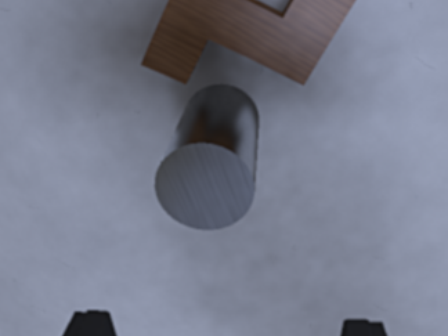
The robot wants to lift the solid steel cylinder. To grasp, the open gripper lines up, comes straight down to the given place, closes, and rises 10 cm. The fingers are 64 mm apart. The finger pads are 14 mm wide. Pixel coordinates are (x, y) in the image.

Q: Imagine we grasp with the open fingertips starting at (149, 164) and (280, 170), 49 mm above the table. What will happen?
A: It's held firmly, and lifts cleanly.
